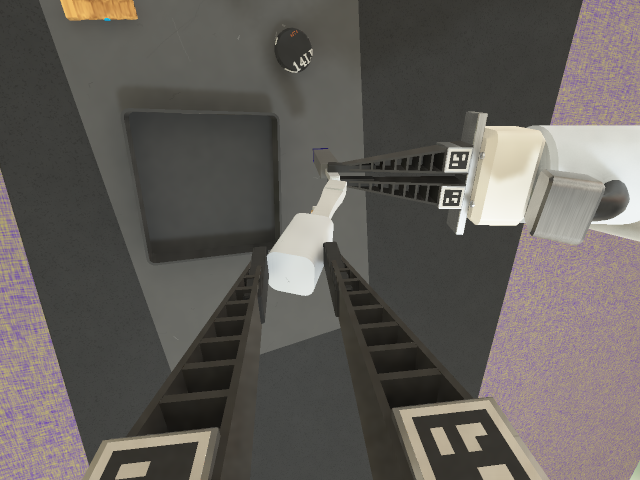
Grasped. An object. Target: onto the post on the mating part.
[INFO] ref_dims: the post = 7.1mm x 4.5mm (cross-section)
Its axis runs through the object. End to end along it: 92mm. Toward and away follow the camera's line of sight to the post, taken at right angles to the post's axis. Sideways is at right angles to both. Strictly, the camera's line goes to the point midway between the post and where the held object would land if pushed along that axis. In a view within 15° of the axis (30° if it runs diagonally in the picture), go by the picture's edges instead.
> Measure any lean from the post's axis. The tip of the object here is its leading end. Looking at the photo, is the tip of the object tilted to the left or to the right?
To the right.
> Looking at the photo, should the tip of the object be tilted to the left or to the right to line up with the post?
To the left.
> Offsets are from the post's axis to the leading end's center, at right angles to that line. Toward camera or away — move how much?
3 mm away from the camera.
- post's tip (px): (335,179)
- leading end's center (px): (337,186)
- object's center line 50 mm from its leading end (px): (317,223)
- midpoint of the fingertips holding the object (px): (296,255)
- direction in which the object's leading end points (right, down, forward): [0.24, -0.50, 0.83]
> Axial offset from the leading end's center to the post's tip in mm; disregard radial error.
Can't tell exactly at this size: probably 23 to 47 mm. A closer look would settle it.
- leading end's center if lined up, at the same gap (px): (341,190)
